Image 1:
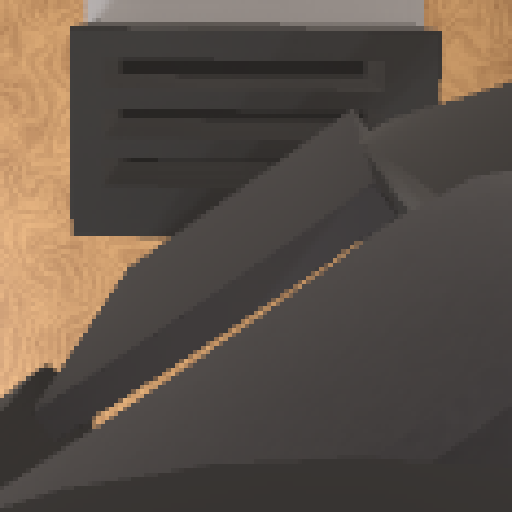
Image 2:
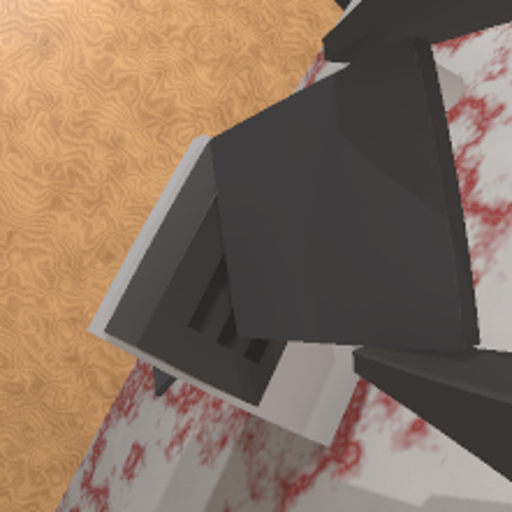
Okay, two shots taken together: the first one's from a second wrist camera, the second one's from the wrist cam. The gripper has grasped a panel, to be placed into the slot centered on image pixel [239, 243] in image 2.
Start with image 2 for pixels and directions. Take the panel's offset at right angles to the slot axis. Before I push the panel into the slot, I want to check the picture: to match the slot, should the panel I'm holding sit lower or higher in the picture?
lower
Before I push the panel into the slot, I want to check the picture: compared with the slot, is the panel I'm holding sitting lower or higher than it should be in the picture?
higher
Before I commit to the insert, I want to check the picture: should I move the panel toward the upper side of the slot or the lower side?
Move it toward the lower side in the picture.
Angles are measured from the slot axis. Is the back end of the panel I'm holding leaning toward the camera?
No.
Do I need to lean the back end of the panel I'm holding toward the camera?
Yes.
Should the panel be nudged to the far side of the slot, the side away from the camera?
Yes
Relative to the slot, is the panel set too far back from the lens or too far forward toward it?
Too far forward toward the lens, 5 mm.
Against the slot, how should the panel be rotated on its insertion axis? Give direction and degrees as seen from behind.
Clockwise 37°
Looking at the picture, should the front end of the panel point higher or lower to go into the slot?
higher
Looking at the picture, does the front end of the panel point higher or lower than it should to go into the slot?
lower
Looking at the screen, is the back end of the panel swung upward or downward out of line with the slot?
upward
